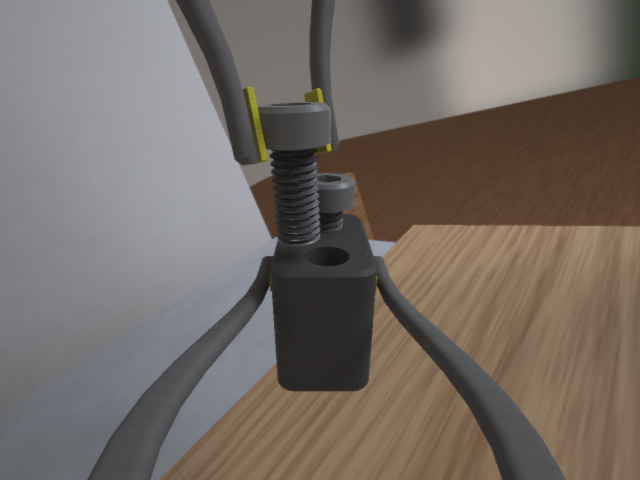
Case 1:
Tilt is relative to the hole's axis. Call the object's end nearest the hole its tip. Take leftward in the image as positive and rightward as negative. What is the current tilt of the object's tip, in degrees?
-2°
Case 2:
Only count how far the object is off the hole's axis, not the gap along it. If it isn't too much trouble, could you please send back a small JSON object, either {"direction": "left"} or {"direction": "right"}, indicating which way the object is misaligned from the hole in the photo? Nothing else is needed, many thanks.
{"direction": "left"}
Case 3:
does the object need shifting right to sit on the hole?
yes
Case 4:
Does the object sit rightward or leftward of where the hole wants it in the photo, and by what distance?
Leftward, 10.4 mm
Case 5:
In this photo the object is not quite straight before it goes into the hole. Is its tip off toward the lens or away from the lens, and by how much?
Away from the lens, 2°
